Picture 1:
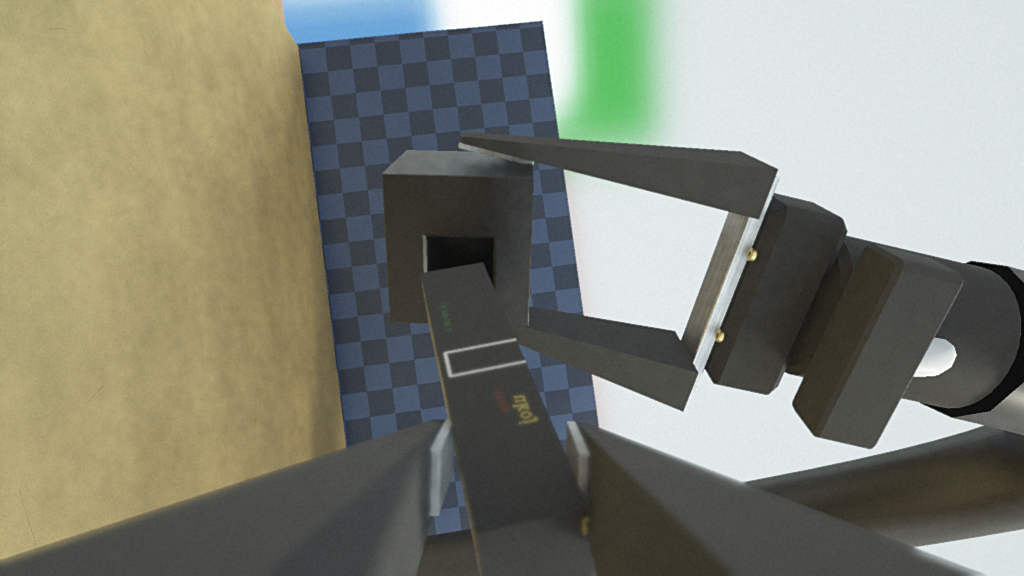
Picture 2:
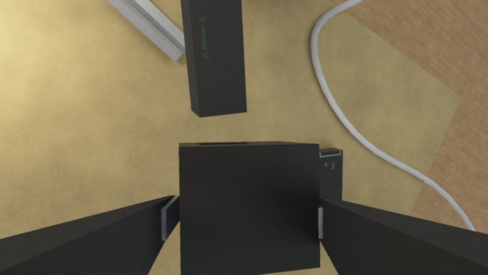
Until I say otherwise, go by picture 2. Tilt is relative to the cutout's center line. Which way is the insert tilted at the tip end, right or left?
Right

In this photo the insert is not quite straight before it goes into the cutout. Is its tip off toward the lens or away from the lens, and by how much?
Away from the lens, 14°

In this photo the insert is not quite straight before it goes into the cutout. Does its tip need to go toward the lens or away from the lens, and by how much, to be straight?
Toward the lens, 14°

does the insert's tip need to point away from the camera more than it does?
no

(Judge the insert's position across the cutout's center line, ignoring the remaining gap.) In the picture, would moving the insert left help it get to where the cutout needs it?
No

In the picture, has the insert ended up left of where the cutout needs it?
Yes

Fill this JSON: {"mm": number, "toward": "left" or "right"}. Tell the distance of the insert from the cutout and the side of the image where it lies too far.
{"mm": 3.6, "toward": "left"}
